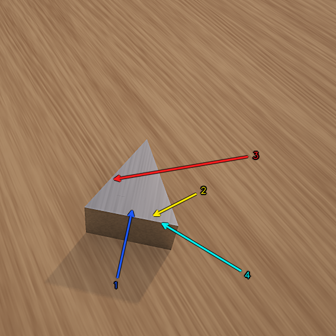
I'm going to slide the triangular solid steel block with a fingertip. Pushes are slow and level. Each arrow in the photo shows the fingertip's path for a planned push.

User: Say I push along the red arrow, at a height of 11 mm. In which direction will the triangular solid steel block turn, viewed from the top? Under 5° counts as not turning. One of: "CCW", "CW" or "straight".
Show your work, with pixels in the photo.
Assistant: The push goes from (247, 156) to (114, 179).
In the photo, it goes mostly left.
The center of mass is at (134, 201).
The push's line passes above the center of mass.
Pushing left, above the center of mass, turns it counterclockwise.
Answer: CCW
